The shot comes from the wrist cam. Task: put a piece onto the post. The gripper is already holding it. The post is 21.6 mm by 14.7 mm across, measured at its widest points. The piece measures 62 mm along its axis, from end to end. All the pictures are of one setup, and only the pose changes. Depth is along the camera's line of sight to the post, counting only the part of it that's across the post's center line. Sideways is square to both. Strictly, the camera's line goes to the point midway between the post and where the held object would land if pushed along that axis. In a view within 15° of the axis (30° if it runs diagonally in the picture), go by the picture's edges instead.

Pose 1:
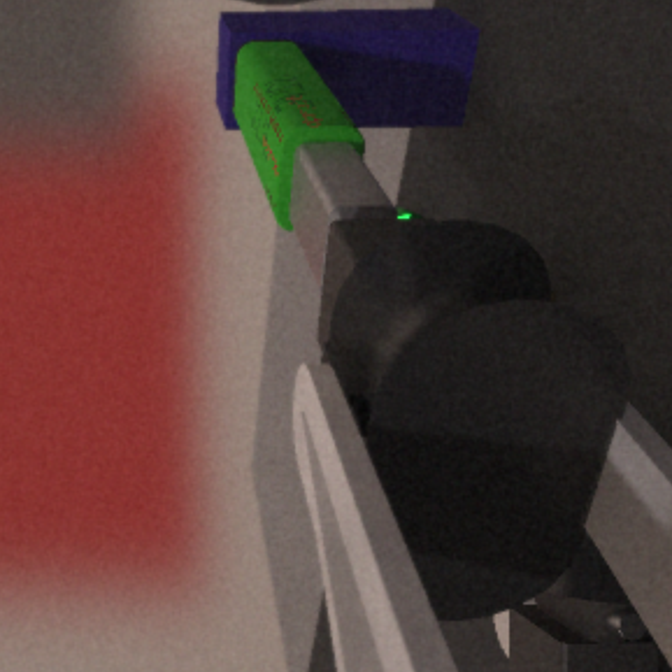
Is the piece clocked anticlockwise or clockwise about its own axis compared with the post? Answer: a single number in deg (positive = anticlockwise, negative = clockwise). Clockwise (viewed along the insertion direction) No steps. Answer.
0.0

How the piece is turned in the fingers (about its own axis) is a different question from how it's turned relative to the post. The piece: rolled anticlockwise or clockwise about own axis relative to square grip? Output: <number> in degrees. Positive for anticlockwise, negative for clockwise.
0.0

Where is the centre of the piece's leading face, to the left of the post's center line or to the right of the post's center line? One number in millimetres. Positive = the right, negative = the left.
0
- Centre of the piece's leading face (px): (374, 282)
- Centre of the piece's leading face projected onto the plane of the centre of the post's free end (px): (360, 256)
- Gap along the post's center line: 12 mm

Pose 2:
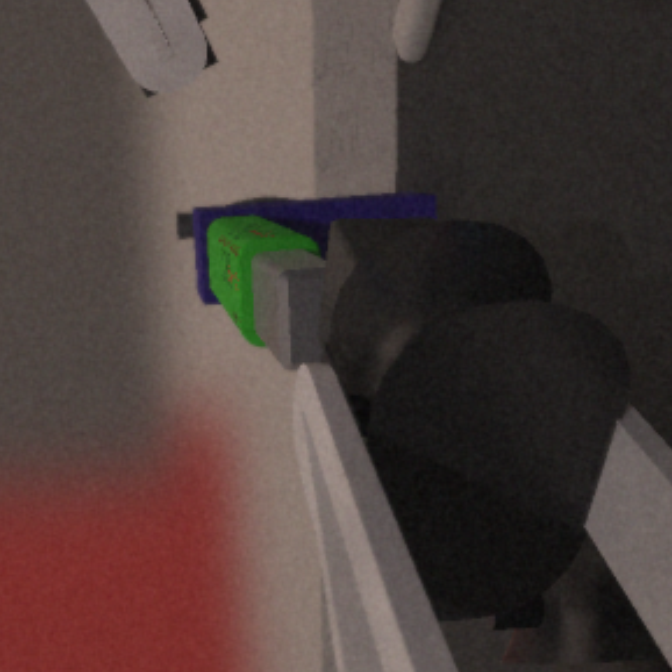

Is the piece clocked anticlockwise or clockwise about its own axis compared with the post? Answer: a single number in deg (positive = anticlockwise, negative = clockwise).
-3.6

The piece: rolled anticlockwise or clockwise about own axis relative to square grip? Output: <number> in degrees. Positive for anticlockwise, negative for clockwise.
0.0

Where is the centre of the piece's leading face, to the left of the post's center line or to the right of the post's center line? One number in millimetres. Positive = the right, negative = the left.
11
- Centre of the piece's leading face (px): (375, 281)
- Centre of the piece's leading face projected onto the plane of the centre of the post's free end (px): (368, 278)

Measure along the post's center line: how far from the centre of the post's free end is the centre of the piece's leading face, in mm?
Hard to tell from nearly end-on: about 0 to 12 mm. A side view would help.

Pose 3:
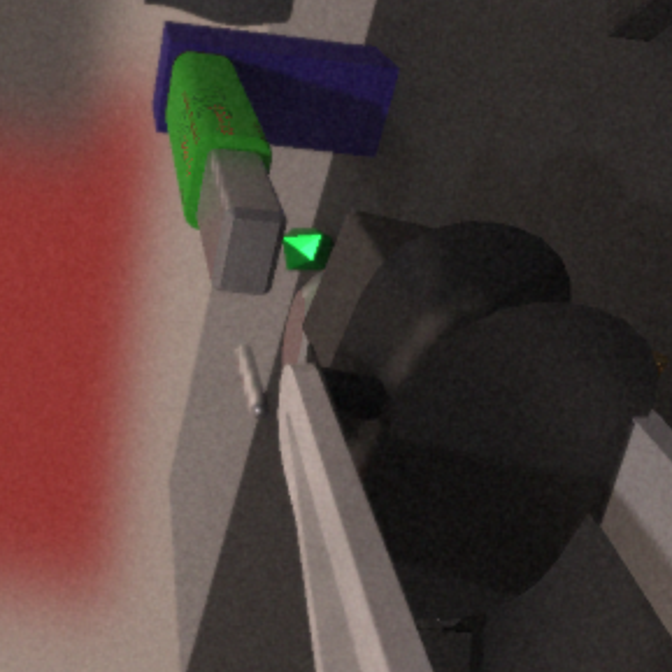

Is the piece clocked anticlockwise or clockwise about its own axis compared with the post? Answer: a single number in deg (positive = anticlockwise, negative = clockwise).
-7.1

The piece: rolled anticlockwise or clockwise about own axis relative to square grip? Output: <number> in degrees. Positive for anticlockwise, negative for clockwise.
-14.8

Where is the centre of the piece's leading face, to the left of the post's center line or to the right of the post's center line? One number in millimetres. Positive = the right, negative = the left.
22
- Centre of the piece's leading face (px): (372, 281)
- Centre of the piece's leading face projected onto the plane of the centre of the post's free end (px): (341, 224)
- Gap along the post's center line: 28 mm

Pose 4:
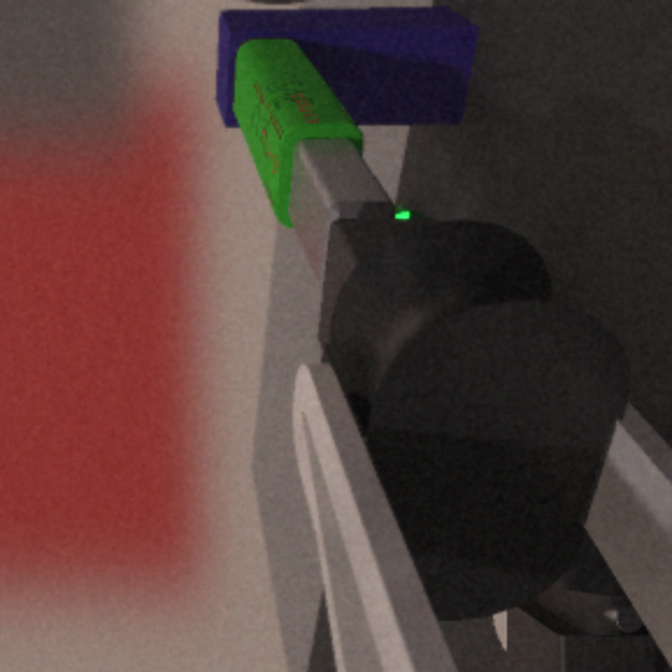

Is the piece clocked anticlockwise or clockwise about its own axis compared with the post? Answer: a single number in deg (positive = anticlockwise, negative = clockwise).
0.0

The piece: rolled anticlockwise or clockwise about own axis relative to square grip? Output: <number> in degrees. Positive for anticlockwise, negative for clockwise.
0.0

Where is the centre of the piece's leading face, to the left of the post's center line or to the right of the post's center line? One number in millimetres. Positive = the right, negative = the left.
0
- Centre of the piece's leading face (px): (375, 281)
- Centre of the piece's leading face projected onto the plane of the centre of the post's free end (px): (359, 252)
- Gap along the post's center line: 14 mm

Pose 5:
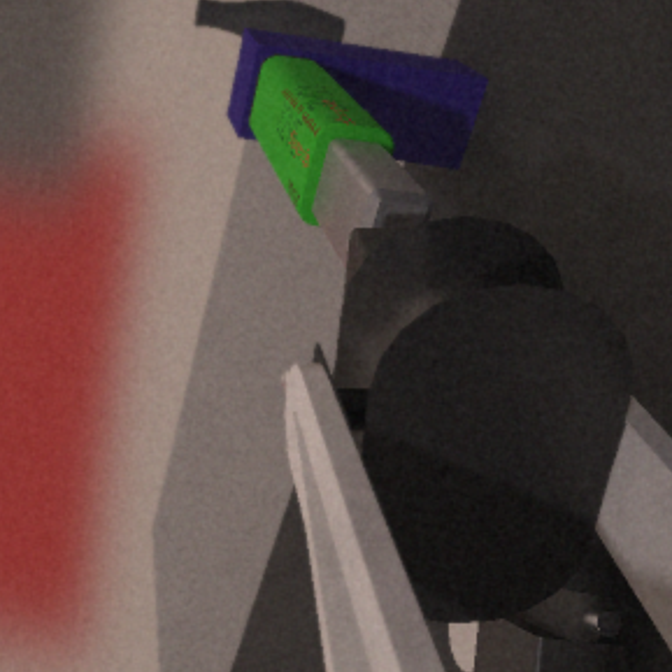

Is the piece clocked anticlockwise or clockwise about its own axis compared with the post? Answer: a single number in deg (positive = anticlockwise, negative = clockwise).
9.2

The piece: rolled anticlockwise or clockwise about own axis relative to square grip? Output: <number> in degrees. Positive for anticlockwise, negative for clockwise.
0.0

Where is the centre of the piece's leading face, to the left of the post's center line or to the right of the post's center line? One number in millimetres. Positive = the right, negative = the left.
-5
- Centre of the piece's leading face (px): (396, 292)
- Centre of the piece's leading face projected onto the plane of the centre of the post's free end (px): (369, 252)
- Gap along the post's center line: 21 mm

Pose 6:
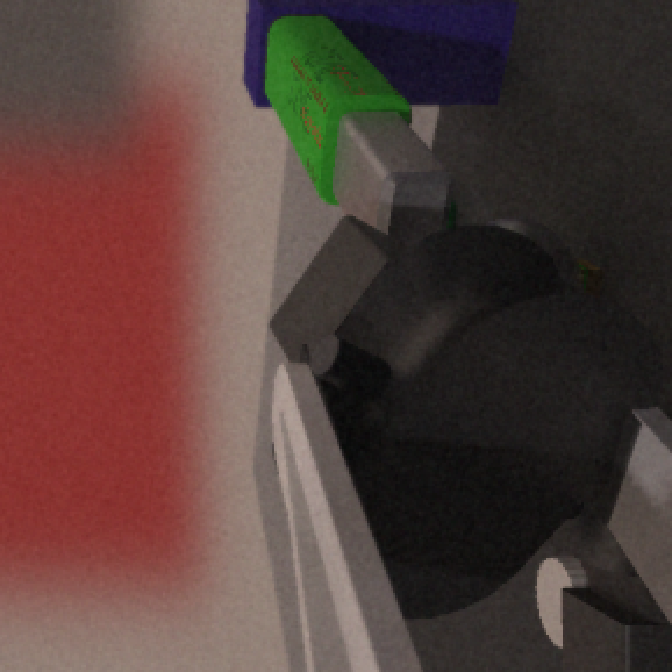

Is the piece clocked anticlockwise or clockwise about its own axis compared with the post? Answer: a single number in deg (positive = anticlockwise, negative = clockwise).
-30.8

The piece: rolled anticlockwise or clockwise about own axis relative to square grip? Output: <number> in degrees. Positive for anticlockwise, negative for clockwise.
-30.7

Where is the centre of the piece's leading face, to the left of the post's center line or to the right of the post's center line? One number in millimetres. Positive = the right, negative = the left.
-18
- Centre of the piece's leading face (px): (346, 292)
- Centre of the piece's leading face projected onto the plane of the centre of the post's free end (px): (336, 271)
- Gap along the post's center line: 9 mm

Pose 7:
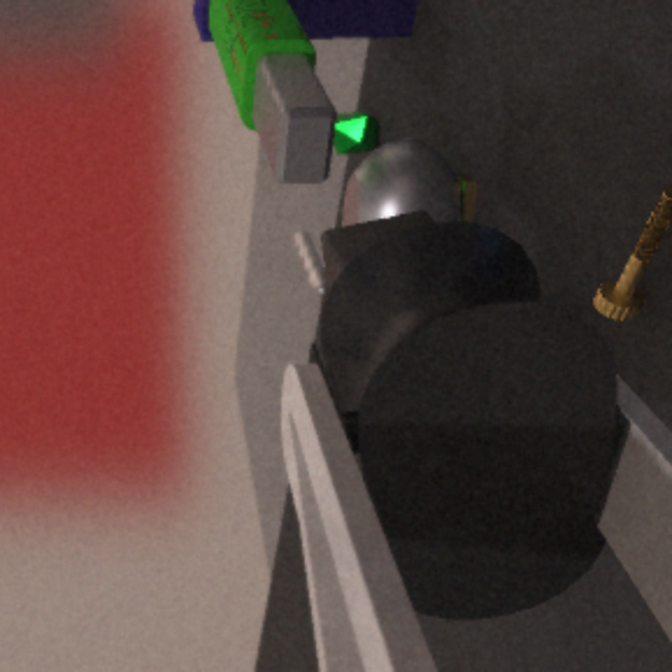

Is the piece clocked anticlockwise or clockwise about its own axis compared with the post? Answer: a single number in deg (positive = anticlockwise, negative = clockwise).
12.3

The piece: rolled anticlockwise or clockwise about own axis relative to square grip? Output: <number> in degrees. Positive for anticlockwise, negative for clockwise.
12.3

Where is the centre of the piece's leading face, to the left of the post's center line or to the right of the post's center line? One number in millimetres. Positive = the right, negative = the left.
2
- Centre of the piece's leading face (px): (379, 281)
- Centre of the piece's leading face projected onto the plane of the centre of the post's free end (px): (312, 140)
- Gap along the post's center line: 68 mm

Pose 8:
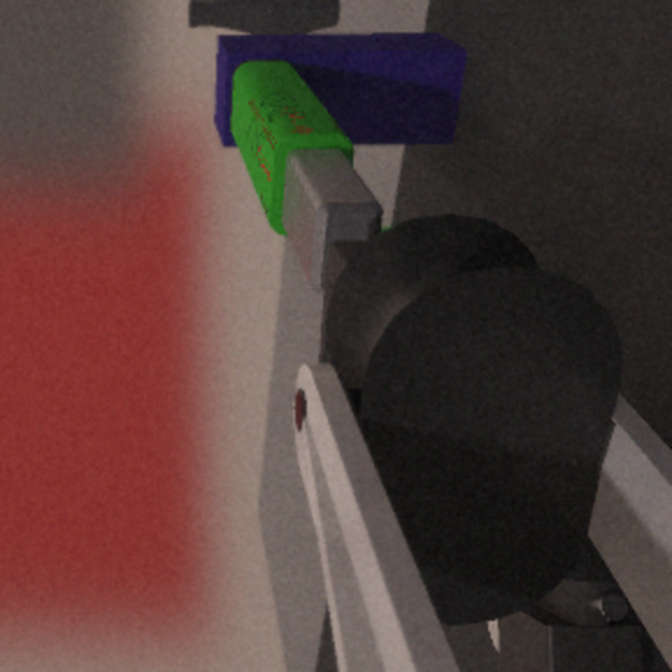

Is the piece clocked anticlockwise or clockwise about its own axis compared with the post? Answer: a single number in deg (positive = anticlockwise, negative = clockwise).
0.0

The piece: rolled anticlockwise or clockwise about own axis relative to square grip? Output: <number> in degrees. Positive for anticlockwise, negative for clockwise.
-0.1
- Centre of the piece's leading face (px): (374, 306)
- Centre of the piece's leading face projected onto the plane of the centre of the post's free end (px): (350, 264)
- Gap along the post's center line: 21 mm
